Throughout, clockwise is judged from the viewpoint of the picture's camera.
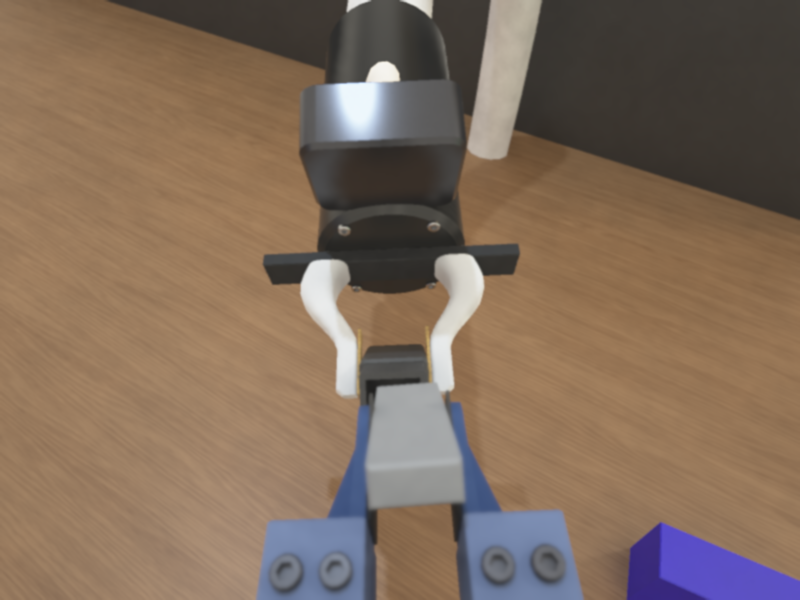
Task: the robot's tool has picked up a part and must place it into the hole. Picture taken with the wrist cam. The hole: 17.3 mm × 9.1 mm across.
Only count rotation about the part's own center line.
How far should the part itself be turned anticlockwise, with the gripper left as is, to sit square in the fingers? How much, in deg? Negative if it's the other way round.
-2
